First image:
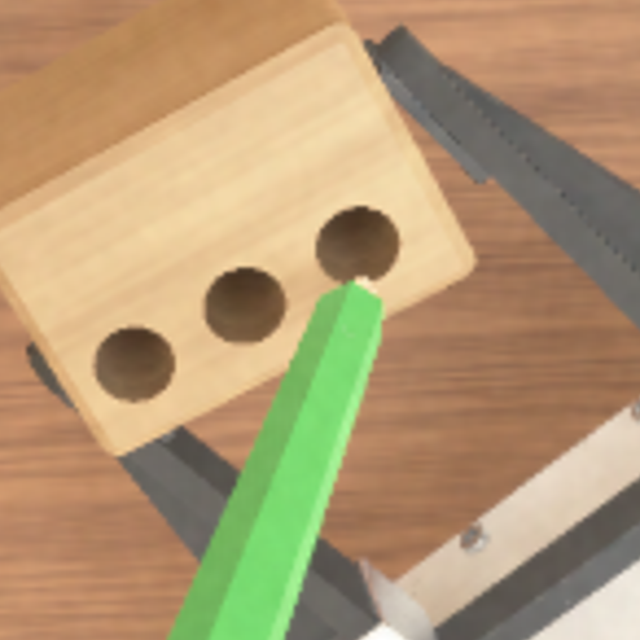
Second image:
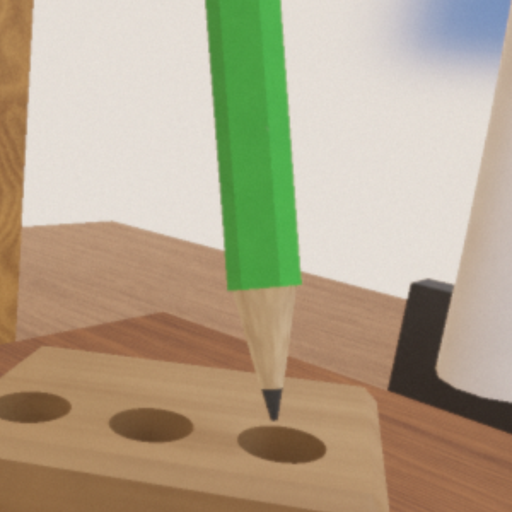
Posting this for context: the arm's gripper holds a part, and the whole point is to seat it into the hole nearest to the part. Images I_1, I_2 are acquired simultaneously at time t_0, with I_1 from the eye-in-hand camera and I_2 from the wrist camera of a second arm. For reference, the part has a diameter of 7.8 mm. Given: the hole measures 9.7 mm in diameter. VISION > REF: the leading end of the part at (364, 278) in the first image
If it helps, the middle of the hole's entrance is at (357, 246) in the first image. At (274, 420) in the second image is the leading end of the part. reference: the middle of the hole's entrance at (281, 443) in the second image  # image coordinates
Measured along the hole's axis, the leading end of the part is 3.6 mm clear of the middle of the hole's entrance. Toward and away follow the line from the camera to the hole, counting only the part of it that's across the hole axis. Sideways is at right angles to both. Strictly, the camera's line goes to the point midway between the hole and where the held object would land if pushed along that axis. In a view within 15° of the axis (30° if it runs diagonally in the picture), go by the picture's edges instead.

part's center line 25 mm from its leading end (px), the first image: (338, 347)
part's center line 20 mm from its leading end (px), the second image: (259, 230)
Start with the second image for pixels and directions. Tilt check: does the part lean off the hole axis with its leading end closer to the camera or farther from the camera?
closer
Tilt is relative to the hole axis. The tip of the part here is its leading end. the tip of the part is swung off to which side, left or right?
right
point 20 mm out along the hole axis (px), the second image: (301, 264)
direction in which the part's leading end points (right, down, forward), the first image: [0.26, -0.29, 0.92]
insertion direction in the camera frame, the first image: [0.00, -0.37, 0.93]
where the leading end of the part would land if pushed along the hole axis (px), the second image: (271, 451)
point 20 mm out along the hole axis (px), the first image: (385, 311)
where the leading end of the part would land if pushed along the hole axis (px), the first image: (360, 267)
